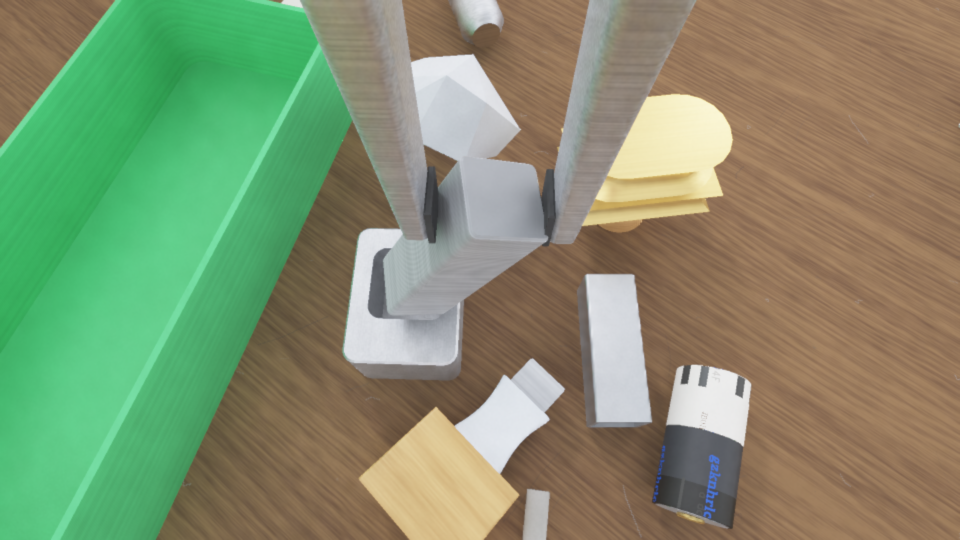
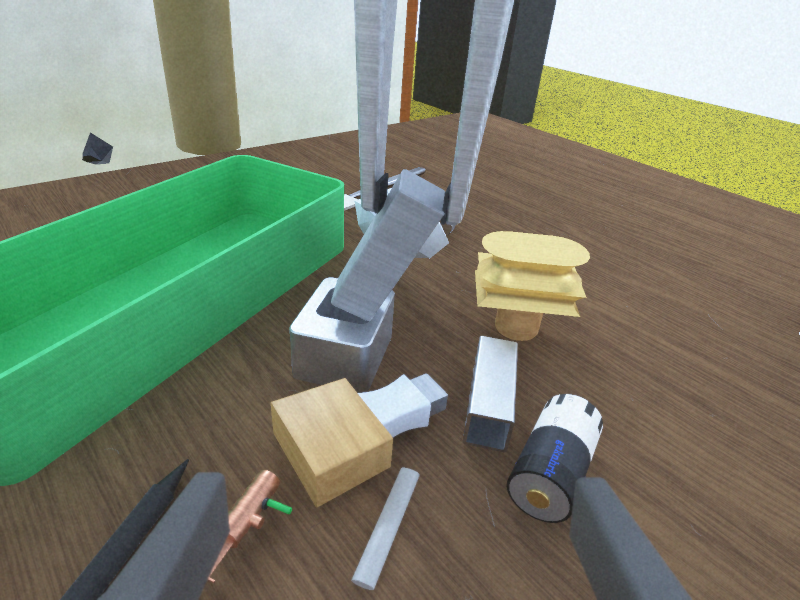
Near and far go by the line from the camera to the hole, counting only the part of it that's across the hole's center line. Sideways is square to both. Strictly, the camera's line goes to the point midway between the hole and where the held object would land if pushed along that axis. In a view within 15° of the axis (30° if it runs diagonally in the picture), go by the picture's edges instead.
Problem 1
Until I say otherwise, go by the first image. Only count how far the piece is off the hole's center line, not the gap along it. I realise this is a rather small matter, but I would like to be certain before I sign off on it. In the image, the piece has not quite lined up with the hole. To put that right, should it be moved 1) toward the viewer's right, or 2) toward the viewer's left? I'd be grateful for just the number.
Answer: 2
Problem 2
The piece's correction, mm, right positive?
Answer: -1.7 mm
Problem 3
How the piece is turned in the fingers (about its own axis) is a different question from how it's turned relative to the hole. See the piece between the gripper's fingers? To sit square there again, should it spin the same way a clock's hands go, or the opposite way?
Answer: It should spin the same way as a clock's hands, by 10.4°.
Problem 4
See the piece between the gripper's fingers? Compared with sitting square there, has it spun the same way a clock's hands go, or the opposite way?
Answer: It has spun the opposite way to a clock's hands, by 10.4°.
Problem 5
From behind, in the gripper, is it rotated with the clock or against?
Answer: against
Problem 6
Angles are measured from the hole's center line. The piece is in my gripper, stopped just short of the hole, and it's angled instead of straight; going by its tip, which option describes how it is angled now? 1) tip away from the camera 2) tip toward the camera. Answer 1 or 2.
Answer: 1
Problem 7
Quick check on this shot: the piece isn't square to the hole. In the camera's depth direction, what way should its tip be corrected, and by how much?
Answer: Toward the camera, 10.9°
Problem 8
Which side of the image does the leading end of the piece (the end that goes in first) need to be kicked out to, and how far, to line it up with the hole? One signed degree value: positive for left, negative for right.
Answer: -23.2°
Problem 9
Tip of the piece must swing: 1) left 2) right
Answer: 2
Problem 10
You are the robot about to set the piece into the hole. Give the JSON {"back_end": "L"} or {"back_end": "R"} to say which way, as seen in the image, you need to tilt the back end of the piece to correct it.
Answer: {"back_end": "L"}
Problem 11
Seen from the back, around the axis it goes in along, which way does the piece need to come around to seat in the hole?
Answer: Clockwise
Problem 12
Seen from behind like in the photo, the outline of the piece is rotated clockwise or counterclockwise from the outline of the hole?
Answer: counterclockwise
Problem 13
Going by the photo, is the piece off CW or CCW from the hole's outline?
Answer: It's off 10.5° CCW.
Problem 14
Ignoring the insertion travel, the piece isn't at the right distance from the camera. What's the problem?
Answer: It's too close to the camera.
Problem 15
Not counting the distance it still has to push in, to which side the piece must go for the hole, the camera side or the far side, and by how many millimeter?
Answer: To the far side, 4.3 mm.
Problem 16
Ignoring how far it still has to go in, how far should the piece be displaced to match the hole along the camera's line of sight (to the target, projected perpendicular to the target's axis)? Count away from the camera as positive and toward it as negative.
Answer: +4.3 mm
